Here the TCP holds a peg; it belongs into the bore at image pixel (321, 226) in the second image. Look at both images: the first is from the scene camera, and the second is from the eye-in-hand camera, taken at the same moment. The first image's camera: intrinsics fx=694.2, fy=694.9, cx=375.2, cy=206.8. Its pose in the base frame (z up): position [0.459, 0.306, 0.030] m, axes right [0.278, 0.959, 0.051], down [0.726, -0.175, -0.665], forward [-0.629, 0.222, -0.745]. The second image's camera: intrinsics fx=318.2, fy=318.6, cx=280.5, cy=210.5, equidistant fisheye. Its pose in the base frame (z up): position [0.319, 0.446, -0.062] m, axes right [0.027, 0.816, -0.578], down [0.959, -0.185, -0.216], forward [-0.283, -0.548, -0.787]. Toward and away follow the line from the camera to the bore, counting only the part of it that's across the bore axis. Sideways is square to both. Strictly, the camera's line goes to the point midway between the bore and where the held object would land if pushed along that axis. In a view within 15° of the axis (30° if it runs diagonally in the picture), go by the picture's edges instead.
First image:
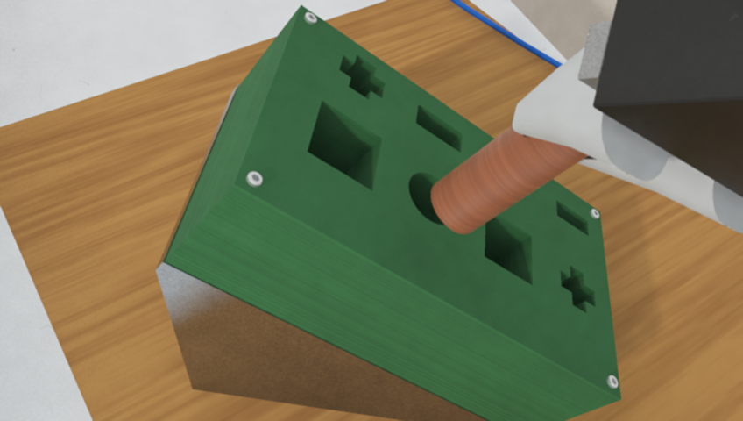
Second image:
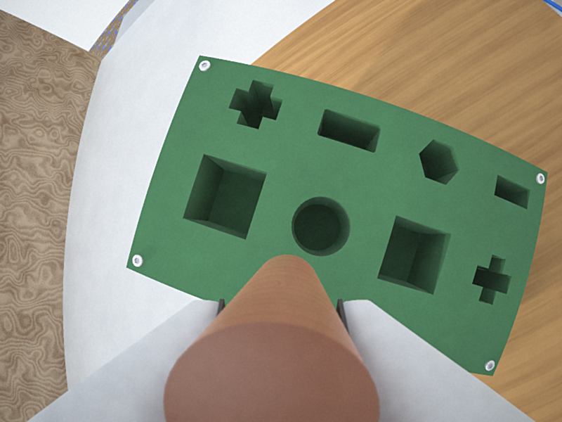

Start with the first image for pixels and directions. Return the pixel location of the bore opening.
(432, 198)
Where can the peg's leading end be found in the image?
(453, 207)
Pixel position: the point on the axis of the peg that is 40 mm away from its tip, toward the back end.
(540, 146)
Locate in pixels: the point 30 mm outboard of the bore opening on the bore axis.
(484, 157)
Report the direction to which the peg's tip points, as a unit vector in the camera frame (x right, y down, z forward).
[-0.61, 0.48, 0.63]
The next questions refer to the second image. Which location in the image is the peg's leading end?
(286, 286)
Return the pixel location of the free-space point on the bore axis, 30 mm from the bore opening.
(327, 224)
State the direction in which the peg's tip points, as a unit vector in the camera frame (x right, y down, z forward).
[0.04, 0.06, 1.00]
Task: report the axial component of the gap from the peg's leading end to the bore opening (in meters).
0.022 m
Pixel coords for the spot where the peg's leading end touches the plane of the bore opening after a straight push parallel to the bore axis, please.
(289, 276)
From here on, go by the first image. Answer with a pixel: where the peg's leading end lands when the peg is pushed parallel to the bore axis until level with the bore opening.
(415, 235)
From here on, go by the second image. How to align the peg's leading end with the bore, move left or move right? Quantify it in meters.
Right, 0.013 m
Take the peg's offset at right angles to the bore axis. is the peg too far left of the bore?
yes
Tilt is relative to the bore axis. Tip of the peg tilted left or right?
Left
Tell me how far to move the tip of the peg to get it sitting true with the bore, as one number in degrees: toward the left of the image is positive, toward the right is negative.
-2°
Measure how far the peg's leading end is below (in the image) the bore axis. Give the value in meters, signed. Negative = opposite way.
+0.020
